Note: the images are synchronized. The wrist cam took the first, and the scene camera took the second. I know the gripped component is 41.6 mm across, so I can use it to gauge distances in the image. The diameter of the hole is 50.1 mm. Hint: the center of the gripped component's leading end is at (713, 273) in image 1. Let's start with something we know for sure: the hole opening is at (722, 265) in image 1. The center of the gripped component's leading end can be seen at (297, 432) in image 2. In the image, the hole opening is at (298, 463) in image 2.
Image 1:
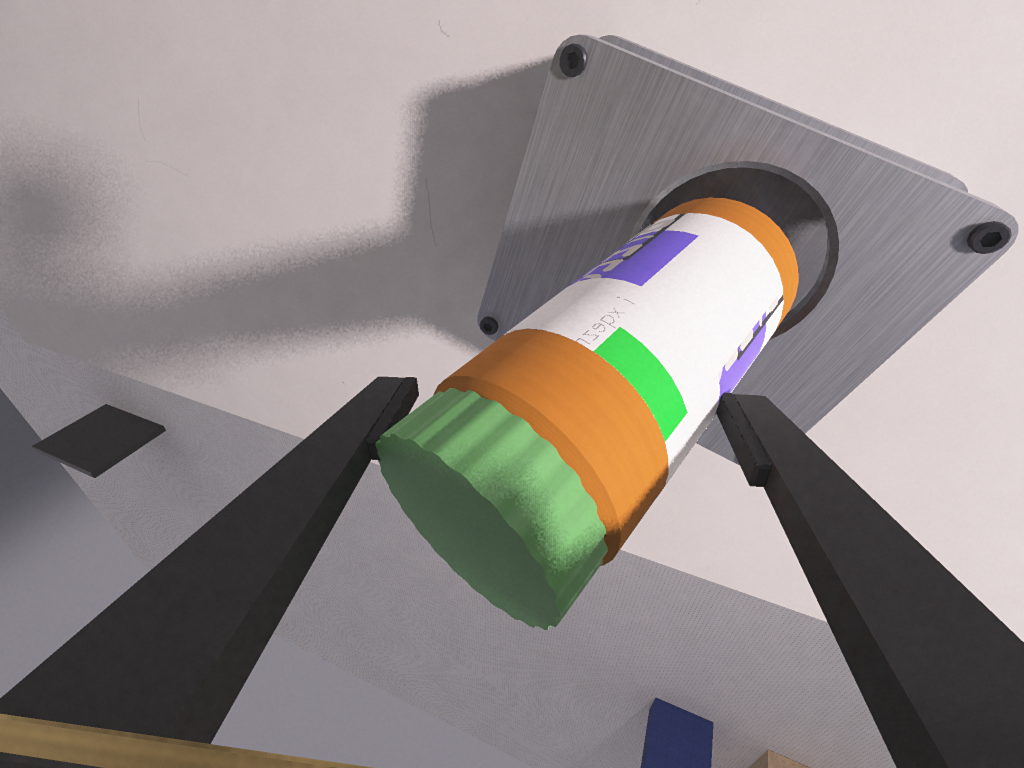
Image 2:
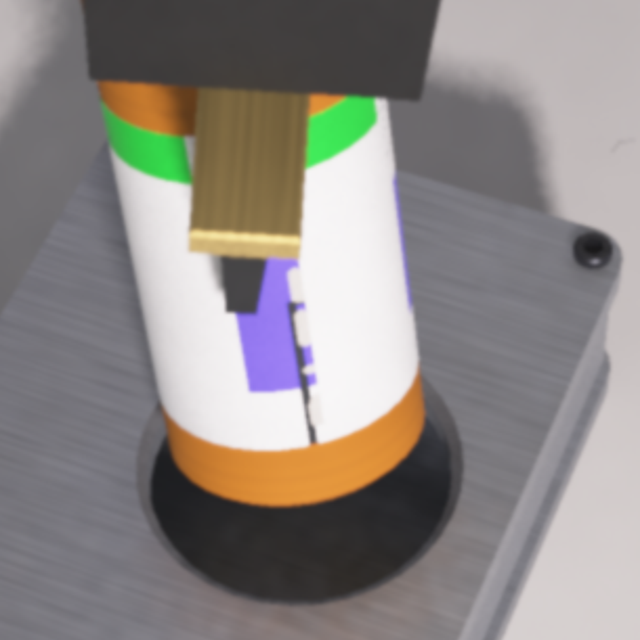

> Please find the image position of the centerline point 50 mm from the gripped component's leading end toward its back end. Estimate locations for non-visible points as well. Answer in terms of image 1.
(616, 372)
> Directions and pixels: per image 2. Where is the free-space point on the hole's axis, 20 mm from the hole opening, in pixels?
(294, 394)
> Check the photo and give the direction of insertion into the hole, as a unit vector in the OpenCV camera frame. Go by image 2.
[0.07, 0.58, 0.81]
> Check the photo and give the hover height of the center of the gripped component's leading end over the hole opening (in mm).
6.4 mm
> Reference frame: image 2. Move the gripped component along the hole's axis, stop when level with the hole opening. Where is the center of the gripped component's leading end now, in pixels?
(299, 453)
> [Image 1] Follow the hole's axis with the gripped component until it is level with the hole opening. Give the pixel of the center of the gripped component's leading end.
(715, 265)
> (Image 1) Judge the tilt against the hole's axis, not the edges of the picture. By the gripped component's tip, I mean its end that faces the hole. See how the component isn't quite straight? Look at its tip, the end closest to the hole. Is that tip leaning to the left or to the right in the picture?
Right
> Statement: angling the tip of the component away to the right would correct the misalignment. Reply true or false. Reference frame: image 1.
false
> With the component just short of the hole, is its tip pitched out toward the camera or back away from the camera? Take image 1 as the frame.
Out toward the camera
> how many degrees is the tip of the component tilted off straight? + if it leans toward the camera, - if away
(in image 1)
+5.0°
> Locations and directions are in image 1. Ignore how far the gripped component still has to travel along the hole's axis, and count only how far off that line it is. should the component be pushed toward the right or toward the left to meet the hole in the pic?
toward the right
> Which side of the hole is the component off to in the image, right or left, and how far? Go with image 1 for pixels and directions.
Left, 1.9 mm
